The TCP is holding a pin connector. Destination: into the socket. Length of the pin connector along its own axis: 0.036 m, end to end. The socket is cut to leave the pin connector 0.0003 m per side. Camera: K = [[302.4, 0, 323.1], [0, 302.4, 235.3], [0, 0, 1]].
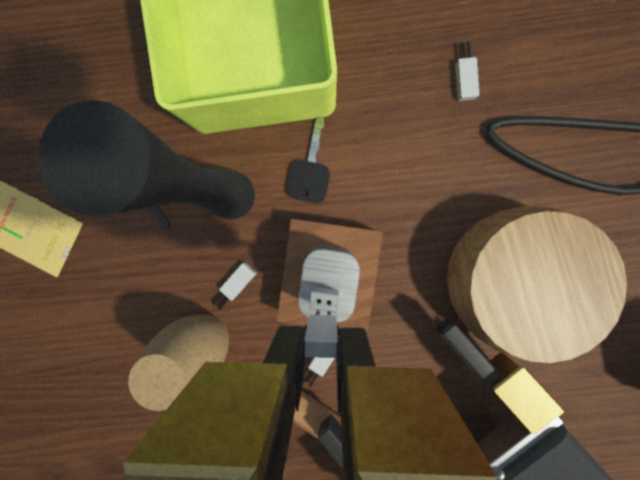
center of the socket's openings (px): [323, 302]
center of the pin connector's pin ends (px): [323, 312]
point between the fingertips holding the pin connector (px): [321, 343]
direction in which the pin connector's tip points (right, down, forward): [0.03, -0.10, 0.99]
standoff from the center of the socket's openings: 12.9 mm
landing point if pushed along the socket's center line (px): [324, 304]

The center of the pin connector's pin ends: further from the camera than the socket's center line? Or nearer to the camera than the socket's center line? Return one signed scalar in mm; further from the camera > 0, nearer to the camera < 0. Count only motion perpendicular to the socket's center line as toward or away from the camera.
1.2

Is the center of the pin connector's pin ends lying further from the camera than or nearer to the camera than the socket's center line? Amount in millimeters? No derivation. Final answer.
further, 1.2 mm

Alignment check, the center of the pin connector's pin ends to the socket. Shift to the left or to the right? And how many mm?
left, 0.4 mm

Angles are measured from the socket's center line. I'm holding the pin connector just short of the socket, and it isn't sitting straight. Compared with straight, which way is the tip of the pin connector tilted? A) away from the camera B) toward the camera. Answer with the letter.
B

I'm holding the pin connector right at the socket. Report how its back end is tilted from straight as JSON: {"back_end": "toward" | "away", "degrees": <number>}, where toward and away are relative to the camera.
{"back_end": "away", "degrees": 3}
